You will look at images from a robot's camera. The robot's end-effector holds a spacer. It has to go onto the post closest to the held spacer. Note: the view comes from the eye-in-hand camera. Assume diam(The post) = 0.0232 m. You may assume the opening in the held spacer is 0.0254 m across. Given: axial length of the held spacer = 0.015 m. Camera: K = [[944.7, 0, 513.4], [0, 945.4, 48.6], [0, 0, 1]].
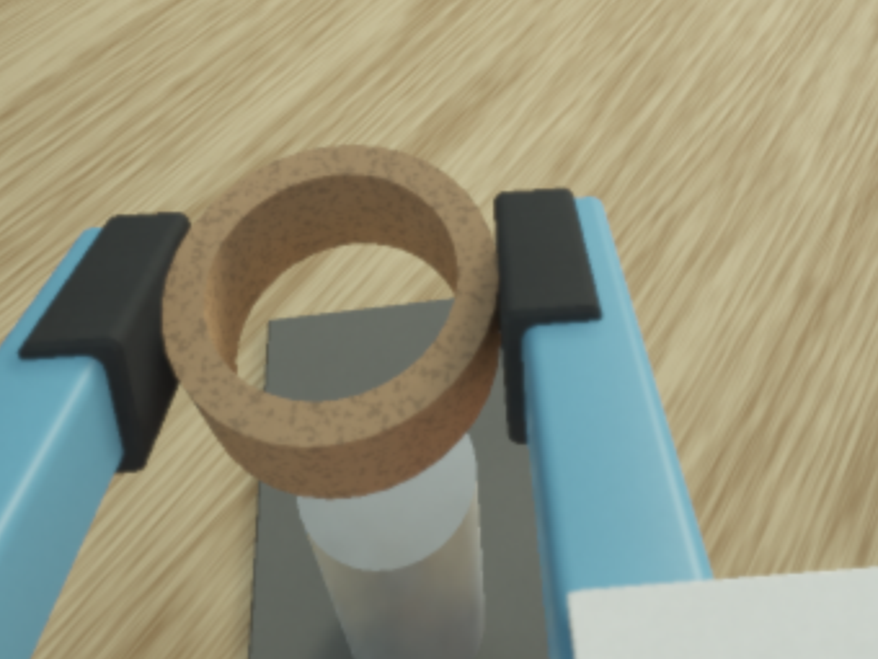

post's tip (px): [386, 473]
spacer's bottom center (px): [351, 342]
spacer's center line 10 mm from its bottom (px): [338, 299]
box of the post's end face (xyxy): [296, 389, 476, 570]
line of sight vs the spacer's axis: 27 degrees
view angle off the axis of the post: 24 degrees
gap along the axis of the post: 0.0274 m
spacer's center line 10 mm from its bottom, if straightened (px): [340, 292]
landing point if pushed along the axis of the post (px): [375, 452]
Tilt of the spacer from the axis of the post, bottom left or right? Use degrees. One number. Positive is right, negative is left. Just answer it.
+2
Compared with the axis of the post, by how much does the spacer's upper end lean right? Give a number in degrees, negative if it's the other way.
-2
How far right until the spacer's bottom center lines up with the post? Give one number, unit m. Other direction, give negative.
+0.0008
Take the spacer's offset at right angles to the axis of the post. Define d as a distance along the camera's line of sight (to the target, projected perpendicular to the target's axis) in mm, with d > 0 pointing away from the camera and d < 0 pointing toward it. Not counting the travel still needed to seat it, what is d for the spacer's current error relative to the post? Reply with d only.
3.2
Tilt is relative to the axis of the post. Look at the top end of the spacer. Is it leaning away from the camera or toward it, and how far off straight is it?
Toward the camera, 4 degrees
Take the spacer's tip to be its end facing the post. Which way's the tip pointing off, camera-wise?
Away from the camera.
